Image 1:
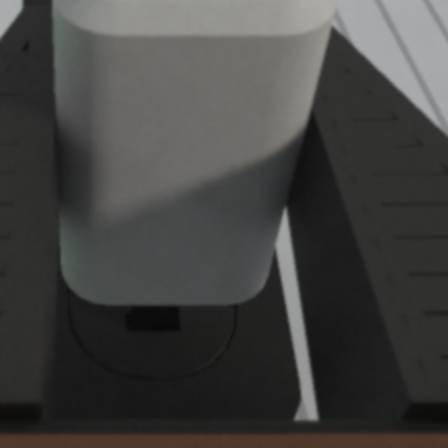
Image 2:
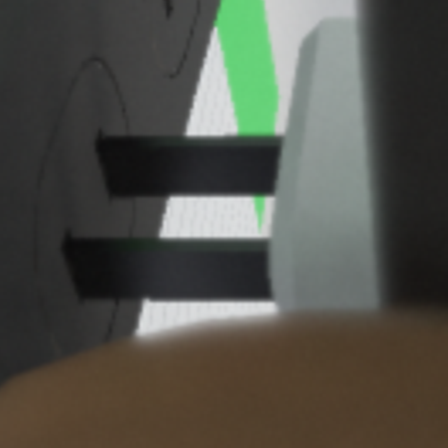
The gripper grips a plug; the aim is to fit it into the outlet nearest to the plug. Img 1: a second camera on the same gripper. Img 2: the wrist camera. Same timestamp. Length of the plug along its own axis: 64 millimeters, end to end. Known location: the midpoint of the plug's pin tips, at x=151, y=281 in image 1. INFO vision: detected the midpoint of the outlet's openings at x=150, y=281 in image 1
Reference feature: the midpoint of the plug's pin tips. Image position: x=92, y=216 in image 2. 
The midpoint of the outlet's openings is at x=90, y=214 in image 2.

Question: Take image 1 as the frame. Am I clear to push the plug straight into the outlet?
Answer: Yes. It's lined up and straight, so guide it straight in.
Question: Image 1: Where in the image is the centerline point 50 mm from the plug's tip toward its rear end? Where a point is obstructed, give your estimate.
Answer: x=175, y=14
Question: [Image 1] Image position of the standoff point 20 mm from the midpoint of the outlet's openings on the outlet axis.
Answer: x=158, y=194
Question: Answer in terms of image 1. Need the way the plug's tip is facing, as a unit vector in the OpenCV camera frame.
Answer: [-0.01, 0.73, 0.68]
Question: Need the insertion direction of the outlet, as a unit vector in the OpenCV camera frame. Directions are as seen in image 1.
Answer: [-0.01, 0.73, 0.68]
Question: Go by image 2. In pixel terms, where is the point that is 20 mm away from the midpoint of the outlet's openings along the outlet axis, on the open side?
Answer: x=312, y=213
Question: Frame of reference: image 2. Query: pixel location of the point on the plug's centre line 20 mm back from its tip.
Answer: x=313, y=215
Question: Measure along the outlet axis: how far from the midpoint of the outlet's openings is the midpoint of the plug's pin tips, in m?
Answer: 0.0002 m
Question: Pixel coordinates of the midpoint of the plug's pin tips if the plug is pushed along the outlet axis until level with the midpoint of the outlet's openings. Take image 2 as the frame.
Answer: x=90, y=216
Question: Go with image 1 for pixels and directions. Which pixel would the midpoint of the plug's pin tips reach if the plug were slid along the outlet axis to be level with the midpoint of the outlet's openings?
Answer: x=151, y=282
